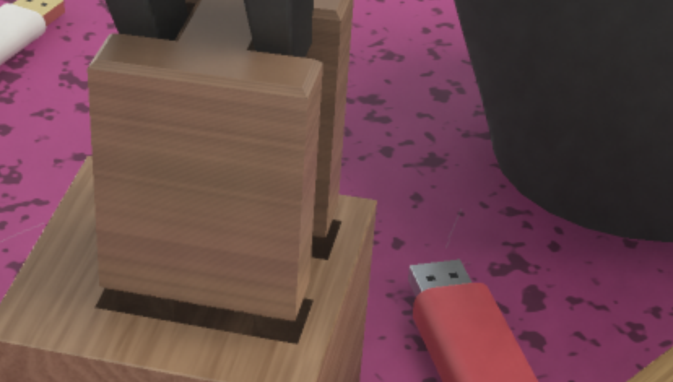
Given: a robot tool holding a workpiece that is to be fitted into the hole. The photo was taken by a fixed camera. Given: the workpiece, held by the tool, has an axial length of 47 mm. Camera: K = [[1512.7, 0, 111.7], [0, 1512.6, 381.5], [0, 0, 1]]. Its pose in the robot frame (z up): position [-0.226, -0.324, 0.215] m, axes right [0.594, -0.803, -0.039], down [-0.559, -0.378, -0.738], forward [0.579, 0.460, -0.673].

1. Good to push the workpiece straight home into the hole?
Yes. It's lined up and straight, so slide it straight in.
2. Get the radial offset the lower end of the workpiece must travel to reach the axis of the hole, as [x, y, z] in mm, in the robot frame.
[0.0, 0.0, 0.0]
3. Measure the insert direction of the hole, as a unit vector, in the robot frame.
[0.00, 0.00, -1.00]
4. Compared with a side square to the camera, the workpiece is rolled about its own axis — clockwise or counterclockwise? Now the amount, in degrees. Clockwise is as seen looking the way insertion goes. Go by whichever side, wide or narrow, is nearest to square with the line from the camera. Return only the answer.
clockwise, 15 degrees
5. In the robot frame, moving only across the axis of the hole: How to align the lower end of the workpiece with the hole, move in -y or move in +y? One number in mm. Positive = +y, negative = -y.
0.0
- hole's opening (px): (221, 263)
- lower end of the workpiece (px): (222, 249)
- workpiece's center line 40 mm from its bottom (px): (224, 58)
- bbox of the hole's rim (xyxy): [101, 192, 337, 343]
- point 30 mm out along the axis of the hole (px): (223, 126)
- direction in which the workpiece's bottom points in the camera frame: [0.04, 0.74, 0.67]
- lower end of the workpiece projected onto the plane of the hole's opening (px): (221, 263)
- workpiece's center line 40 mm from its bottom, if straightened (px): (224, 58)
